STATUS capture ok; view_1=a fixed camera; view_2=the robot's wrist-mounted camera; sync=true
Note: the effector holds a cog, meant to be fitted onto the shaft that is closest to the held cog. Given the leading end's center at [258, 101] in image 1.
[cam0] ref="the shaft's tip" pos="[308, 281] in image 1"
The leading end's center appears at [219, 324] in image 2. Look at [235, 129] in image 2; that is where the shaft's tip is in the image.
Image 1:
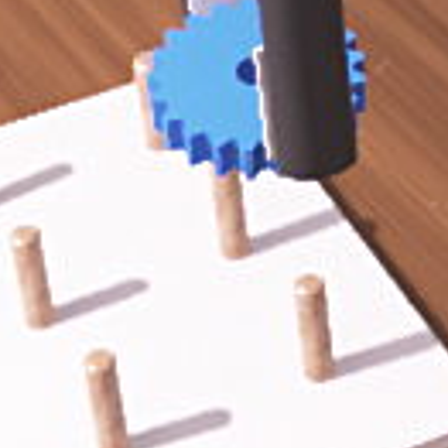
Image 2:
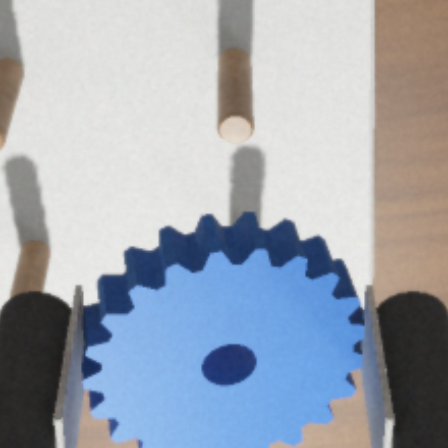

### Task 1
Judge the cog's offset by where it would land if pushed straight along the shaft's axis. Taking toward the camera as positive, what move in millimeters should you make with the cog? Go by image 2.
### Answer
5 mm

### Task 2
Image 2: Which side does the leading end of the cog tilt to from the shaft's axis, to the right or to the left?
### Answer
Left

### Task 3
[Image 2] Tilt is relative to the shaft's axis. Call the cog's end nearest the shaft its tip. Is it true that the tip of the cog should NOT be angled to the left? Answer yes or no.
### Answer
yes

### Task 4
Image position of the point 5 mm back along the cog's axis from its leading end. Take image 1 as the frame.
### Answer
[256, 82]

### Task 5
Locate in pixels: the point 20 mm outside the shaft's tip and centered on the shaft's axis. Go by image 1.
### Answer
[299, 199]

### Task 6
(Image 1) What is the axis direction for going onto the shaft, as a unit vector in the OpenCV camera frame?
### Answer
[0.08, 0.85, 0.52]

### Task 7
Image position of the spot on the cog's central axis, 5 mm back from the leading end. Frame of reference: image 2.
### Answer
[225, 349]

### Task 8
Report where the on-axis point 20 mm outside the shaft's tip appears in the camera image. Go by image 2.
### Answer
[236, 199]

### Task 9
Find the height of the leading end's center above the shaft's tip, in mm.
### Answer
43 mm

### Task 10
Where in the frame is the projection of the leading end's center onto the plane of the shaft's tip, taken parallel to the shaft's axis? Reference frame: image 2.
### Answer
[220, 152]

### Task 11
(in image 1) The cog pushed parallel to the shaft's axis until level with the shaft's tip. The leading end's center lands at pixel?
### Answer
[280, 281]
